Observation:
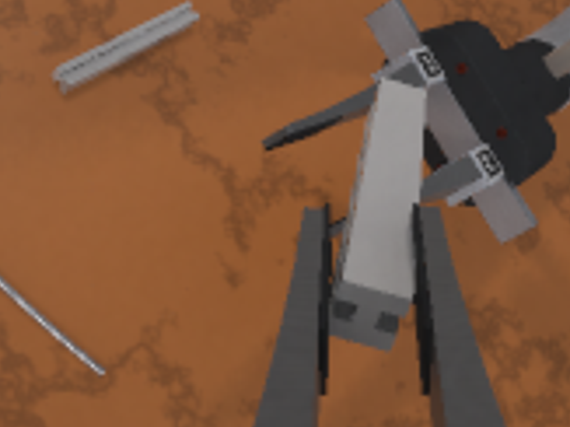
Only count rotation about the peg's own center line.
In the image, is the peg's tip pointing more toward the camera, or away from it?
Away
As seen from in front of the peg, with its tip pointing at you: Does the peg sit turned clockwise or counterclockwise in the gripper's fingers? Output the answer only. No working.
Counterclockwise
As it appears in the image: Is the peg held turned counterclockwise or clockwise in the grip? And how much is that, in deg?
Clockwise, 18°
